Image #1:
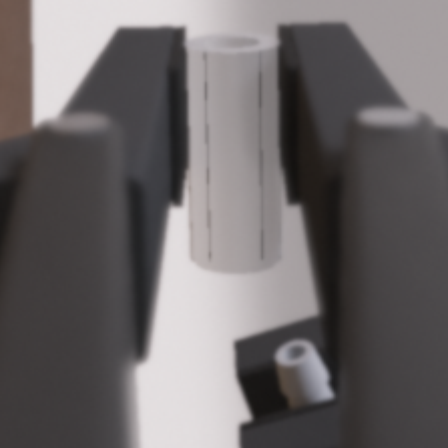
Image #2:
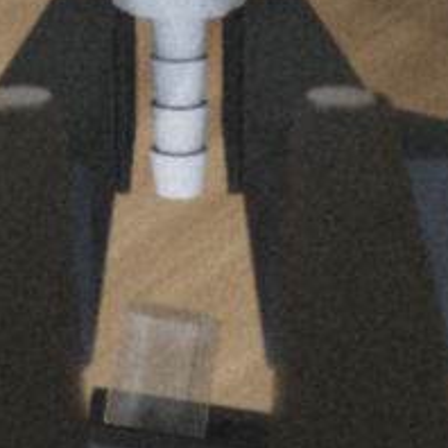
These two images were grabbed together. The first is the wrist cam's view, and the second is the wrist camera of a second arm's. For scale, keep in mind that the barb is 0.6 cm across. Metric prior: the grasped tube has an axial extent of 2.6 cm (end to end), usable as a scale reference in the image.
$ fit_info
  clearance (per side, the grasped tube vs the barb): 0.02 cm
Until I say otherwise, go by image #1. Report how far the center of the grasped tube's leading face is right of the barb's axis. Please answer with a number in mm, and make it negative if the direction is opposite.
-2.8
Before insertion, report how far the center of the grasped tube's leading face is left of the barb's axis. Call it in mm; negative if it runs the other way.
+2.8
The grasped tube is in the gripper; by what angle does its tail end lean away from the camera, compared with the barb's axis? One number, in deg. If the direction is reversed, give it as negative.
+7.2
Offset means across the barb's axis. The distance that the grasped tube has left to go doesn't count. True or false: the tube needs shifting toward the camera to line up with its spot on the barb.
True
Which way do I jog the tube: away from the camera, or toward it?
toward
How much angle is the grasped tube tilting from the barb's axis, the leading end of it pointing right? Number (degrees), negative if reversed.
-17.4
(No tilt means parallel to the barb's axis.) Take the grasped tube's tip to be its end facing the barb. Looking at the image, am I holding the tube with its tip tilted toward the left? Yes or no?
Yes
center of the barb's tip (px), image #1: [294, 352]
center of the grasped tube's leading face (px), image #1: [236, 257]
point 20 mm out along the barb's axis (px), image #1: [246, 217]
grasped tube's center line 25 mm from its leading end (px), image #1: [232, 53]
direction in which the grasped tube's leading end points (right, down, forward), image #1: [0.02, 0.97, 0.24]
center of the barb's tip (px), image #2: [179, 191]
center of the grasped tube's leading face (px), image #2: [172, 312]
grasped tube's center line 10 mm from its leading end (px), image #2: [157, 403]
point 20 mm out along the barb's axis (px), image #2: [179, 368]
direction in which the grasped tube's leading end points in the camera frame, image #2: [0.16, -0.99, 0.04]
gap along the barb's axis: 14.8 mm
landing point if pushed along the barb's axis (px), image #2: [172, 182]
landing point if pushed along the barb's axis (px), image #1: [271, 355]
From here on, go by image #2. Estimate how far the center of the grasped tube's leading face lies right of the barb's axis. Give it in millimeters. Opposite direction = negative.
-0.7
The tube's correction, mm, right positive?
0.7 mm
